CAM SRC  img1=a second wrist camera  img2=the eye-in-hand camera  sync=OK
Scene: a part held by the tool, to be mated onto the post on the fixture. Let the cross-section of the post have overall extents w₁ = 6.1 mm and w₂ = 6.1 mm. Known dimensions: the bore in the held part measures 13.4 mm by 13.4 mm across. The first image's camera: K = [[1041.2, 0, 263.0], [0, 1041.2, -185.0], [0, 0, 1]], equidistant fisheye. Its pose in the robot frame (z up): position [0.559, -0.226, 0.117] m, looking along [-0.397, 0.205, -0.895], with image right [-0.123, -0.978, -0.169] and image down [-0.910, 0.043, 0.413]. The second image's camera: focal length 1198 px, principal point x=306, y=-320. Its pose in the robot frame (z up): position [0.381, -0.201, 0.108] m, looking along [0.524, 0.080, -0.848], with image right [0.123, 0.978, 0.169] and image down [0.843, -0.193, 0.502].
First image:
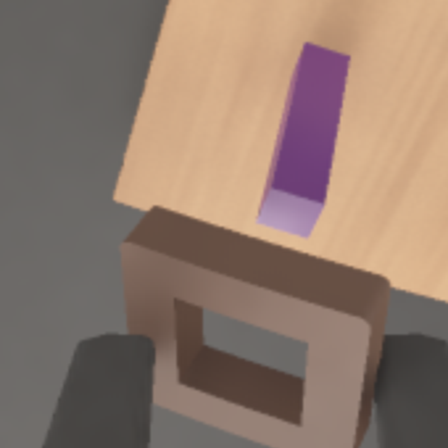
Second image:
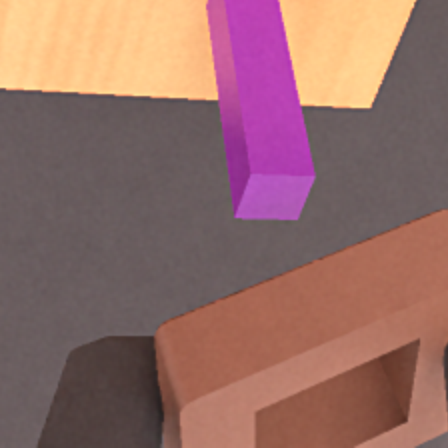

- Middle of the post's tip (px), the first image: x=289, y=214
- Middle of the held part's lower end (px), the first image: x=264, y=323
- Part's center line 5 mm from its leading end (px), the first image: x=243, y=358
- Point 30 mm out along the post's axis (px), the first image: x=238, y=446
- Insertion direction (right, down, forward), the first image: [0.17, -0.41, 0.89]
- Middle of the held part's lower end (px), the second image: x=305, y=343
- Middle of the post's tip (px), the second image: x=274, y=197
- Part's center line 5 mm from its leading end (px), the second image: x=331, y=404
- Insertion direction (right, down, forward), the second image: [-0.17, -0.50, 0.85]
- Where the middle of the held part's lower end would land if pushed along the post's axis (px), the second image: x=278, y=187
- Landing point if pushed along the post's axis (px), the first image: x=286, y=221
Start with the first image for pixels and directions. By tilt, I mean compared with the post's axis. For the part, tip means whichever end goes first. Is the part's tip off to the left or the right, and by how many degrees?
The right, 14.2°
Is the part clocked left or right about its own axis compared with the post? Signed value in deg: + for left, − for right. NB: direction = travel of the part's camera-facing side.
+15.5
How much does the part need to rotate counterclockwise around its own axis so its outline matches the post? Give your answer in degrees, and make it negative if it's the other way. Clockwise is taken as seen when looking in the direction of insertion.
-15.5
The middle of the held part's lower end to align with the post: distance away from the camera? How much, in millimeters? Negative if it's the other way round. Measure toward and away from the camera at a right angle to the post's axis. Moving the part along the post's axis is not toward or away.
-1
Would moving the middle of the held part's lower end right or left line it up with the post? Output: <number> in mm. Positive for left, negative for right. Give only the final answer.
0
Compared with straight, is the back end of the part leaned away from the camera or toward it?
Toward the camera
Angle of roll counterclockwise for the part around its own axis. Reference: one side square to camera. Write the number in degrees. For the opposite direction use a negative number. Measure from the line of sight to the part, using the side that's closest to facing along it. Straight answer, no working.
+18.0
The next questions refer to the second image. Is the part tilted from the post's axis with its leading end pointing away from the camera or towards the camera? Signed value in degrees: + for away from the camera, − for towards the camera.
-5.6
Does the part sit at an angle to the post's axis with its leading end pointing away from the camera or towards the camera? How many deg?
5.6° towards
